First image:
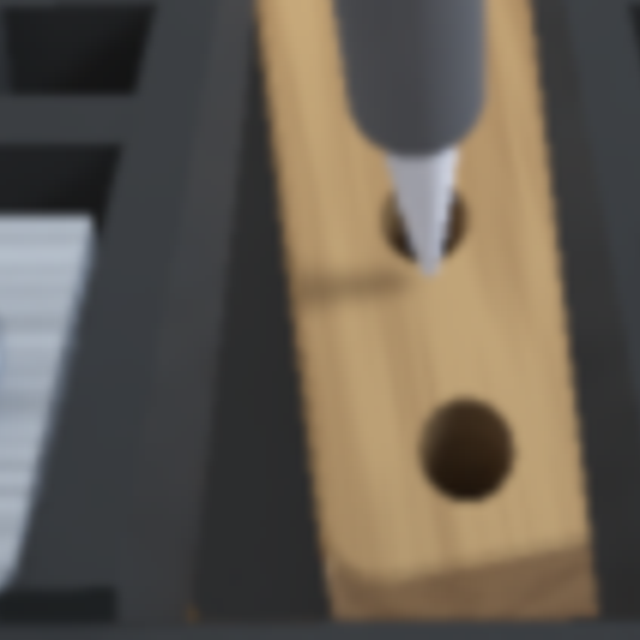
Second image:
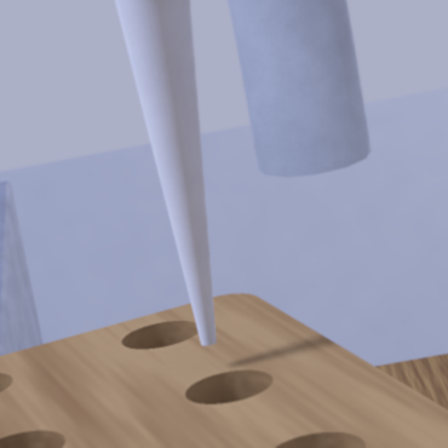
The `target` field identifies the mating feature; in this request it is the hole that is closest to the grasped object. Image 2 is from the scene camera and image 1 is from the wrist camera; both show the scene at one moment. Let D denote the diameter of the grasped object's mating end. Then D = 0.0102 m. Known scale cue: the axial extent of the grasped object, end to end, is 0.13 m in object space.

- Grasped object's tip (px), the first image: (429, 268)
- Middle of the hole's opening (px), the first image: (424, 218)
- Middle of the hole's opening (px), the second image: (229, 386)
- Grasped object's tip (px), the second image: (208, 343)
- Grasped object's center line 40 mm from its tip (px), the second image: (160, 46)
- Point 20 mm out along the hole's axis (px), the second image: (202, 238)
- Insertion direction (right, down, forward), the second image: [0.16, 0.97, 0.21]
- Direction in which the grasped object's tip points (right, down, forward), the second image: [0.15, 0.98, 0.16]
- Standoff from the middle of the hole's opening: 3.7 mm
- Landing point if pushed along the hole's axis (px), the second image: (213, 369)
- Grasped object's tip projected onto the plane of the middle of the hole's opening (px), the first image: (429, 280)
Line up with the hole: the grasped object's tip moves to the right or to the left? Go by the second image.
Right
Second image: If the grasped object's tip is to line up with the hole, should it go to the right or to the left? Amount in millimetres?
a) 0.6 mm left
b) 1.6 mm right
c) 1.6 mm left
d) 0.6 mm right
b
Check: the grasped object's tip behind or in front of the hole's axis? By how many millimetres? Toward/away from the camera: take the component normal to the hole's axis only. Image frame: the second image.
Behind, 7.7 mm
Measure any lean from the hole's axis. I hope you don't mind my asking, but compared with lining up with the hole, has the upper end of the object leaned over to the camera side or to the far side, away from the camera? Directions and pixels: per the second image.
Far side
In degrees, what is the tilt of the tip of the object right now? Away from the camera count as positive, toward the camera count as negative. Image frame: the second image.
-2.9°
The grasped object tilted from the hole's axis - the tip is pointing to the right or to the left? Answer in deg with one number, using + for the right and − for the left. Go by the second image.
-0.9
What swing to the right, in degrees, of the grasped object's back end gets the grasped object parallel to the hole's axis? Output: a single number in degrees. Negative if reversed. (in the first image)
1.3
